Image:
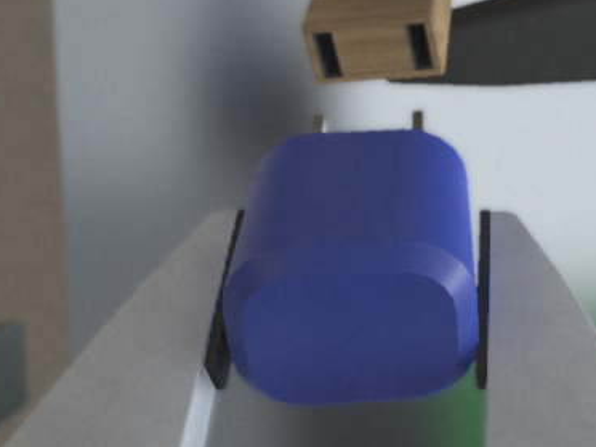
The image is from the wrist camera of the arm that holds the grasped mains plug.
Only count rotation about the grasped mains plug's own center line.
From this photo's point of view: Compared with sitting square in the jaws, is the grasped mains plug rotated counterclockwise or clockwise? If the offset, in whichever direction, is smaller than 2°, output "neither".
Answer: neither
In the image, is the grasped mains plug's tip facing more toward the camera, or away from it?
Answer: Away
